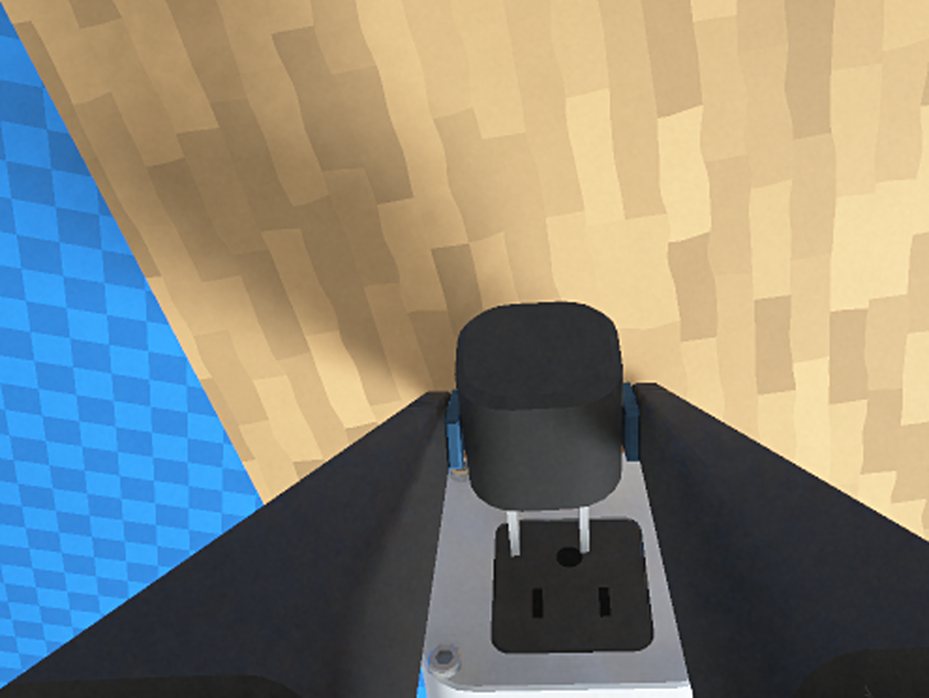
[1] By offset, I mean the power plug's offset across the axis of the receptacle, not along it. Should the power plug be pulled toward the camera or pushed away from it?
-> pulled
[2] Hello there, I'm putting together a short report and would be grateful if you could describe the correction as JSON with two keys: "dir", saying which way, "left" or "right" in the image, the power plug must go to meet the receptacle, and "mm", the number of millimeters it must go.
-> {"dir": "right", "mm": 3.7}
